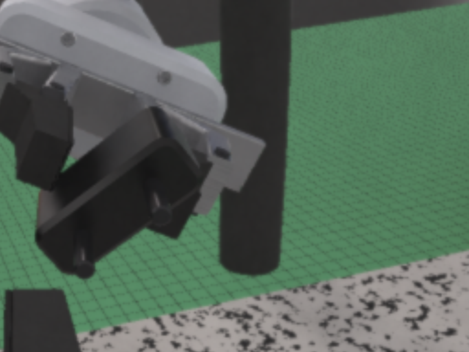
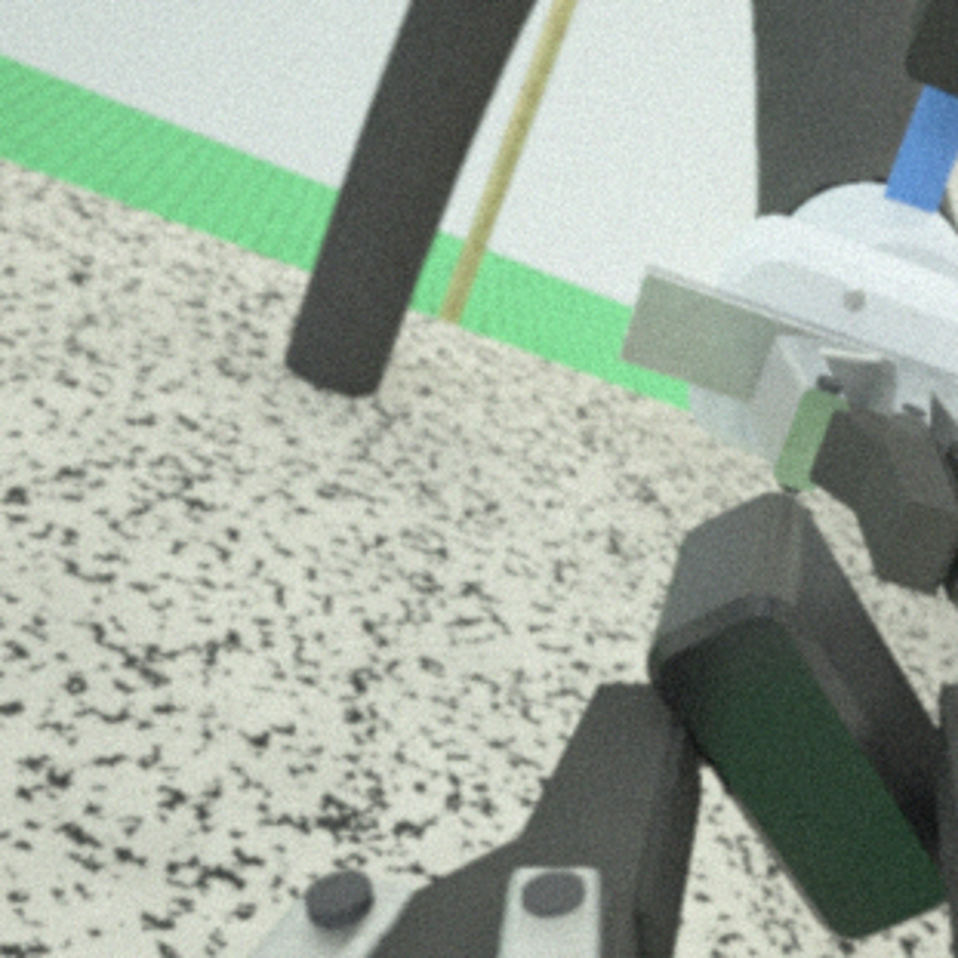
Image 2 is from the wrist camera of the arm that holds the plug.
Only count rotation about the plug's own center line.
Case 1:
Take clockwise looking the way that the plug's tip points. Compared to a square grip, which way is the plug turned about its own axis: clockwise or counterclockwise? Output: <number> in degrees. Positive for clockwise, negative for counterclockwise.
-28.2

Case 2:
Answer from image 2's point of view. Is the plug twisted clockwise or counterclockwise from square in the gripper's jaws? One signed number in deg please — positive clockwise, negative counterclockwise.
-28.2
